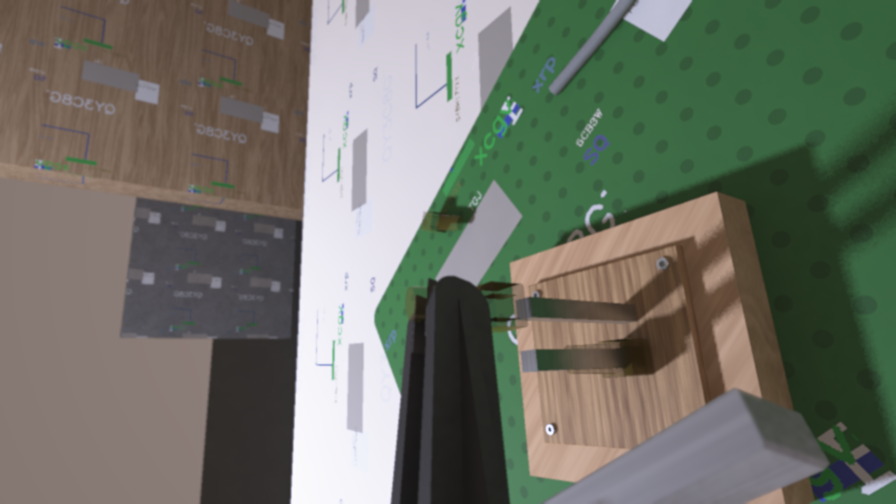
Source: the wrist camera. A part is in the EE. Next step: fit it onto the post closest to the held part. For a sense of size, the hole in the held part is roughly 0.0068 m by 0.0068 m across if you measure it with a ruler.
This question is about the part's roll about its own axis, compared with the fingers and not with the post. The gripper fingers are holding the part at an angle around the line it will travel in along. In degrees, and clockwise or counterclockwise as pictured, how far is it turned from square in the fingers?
25 degrees, clockwise

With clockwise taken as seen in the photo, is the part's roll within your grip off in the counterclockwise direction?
No

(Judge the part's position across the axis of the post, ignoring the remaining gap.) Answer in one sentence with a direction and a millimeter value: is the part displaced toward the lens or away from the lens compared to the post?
It is displaced 1.2 mm toward the lens.

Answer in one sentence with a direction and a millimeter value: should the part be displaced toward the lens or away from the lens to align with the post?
It should be displaced 1.2 mm away from the lens.

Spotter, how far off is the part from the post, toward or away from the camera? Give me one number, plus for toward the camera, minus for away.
+1.2 mm
